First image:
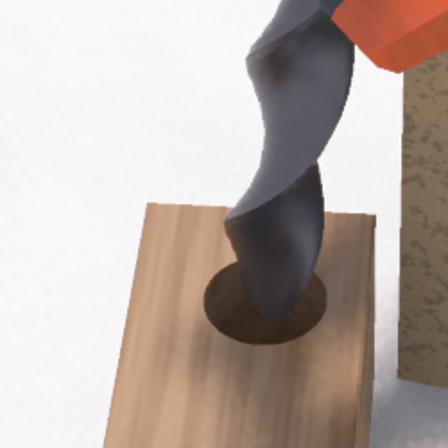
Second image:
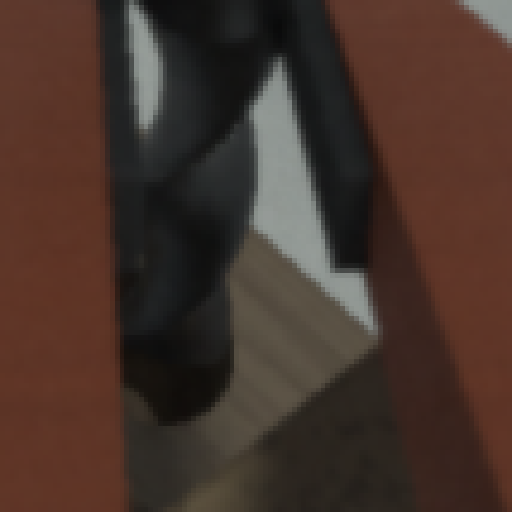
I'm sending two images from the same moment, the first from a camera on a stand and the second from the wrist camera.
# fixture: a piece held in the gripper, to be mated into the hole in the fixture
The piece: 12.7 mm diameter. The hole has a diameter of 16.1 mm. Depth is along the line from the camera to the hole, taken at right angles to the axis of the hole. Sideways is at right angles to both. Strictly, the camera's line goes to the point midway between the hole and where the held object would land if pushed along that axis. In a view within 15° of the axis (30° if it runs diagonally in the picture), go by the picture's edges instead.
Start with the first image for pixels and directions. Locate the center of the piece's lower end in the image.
(264, 283)
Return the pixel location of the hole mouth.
(265, 299)
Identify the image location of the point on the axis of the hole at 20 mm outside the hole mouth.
(261, 189)
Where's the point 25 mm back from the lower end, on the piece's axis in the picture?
(283, 164)
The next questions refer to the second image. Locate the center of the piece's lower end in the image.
(165, 333)
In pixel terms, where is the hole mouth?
(157, 344)
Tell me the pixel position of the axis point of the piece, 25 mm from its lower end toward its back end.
(178, 225)
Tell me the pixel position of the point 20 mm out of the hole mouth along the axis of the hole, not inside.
(206, 261)
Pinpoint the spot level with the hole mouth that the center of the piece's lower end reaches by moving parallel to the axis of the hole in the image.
(158, 344)
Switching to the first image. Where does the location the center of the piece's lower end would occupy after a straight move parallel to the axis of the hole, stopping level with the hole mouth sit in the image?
(265, 299)
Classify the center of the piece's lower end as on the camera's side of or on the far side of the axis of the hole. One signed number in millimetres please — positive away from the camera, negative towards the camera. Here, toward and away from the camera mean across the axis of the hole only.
+0.1
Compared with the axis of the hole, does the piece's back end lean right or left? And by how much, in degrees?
6.4° right
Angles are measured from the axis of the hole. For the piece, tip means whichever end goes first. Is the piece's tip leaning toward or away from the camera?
It's leaning away from the camera.
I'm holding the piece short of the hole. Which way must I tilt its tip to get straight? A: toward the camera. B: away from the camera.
A
